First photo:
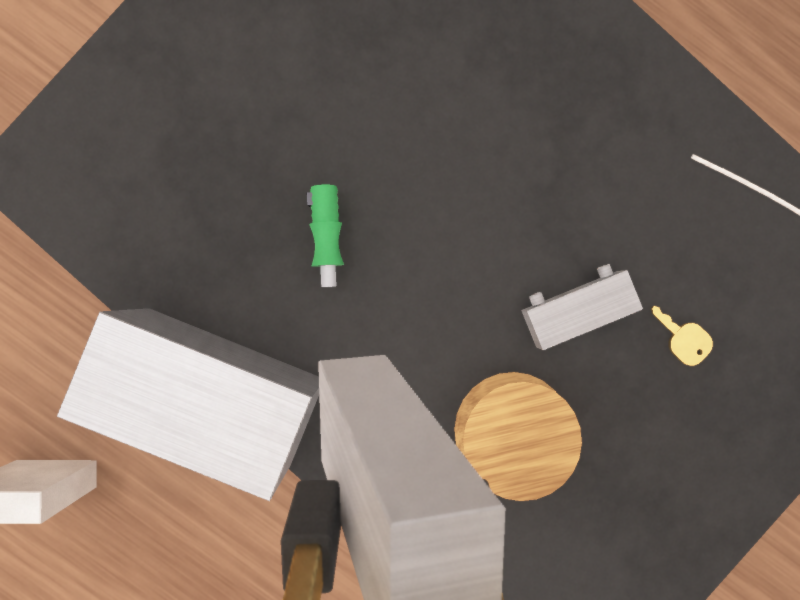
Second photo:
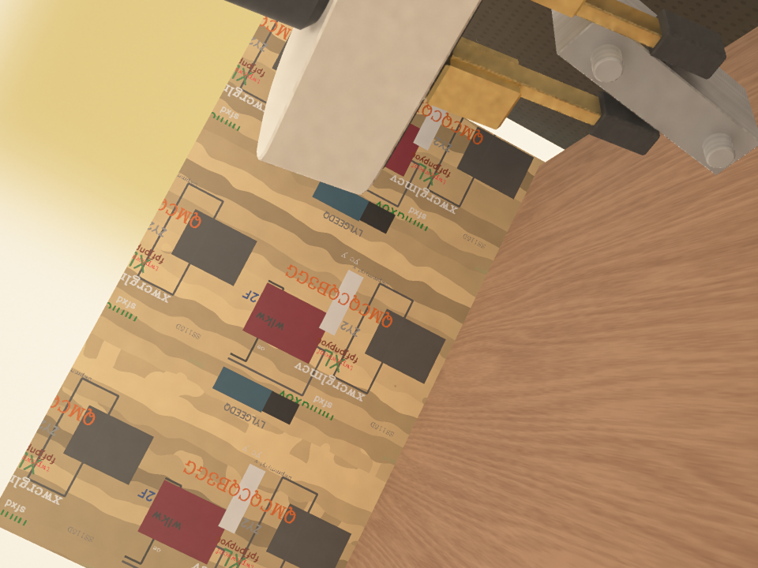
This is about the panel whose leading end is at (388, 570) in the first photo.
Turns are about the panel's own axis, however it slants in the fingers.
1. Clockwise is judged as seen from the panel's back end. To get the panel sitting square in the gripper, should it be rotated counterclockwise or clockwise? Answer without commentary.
Clockwise
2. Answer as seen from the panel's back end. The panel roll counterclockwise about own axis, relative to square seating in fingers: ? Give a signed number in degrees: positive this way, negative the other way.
15
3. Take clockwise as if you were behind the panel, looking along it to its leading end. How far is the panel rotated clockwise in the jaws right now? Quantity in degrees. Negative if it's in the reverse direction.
-15
